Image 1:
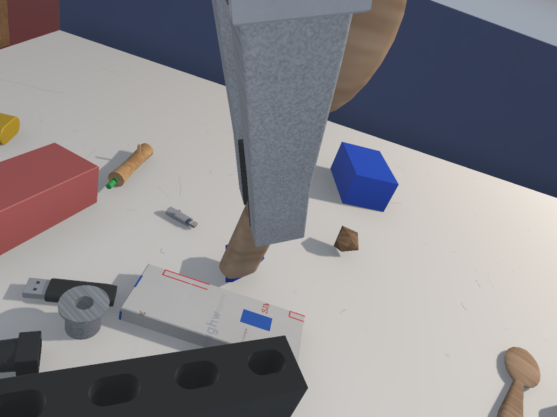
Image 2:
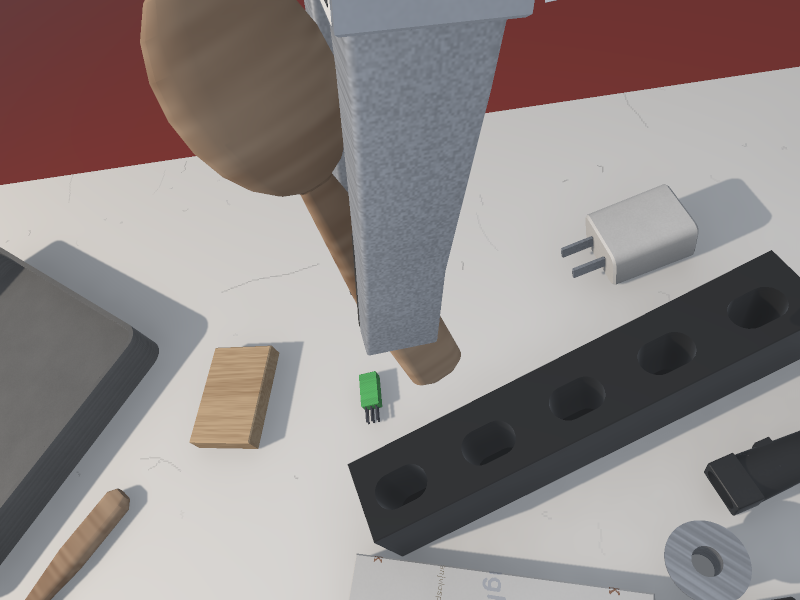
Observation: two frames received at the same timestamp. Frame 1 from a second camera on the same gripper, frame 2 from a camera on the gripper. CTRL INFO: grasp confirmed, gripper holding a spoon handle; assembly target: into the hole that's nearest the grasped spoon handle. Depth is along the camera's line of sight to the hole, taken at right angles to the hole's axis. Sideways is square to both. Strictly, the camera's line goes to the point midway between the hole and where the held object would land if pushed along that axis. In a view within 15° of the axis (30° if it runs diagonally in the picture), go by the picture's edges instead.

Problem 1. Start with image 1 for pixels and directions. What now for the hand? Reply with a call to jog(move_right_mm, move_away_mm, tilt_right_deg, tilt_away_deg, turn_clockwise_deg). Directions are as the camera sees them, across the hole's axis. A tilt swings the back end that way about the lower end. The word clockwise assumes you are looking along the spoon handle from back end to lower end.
jog(-1.6, -0.9, -5, 5, 7)

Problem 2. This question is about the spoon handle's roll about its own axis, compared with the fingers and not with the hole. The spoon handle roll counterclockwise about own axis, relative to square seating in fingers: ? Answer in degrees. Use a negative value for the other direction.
11
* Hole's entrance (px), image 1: (197, 374)
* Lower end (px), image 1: (235, 272)
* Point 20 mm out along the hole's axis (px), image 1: (205, 349)
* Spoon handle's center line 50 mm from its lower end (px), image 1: (283, 176)
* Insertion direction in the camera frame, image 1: [-0.29, 0.78, 0.55]
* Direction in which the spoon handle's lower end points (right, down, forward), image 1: [-0.36, 0.70, 0.61]
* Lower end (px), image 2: (439, 371)
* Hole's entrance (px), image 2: (488, 442)
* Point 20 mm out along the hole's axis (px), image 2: (478, 425)
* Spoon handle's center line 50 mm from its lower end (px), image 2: (366, 260)
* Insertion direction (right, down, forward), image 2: [0.29, 0.49, 0.82]
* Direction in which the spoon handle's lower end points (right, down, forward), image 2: [0.36, 0.56, 0.74]
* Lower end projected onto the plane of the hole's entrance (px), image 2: (483, 444)
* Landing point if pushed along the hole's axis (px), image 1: (201, 373)

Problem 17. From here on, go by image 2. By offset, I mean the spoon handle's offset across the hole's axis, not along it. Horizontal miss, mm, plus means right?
-1.8 mm

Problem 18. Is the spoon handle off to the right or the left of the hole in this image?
The left
